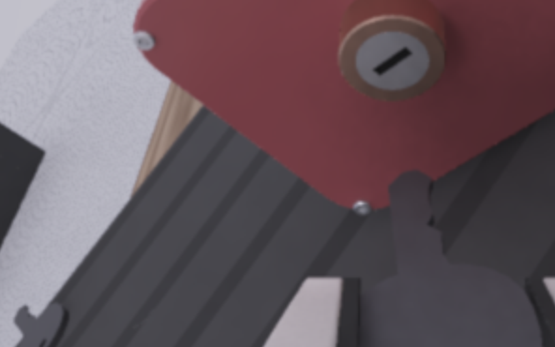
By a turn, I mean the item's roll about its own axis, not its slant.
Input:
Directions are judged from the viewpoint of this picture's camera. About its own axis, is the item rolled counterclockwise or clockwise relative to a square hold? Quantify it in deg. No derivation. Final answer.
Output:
11 degrees counterclockwise

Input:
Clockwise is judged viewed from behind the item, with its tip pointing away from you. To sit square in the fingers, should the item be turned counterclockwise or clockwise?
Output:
clockwise
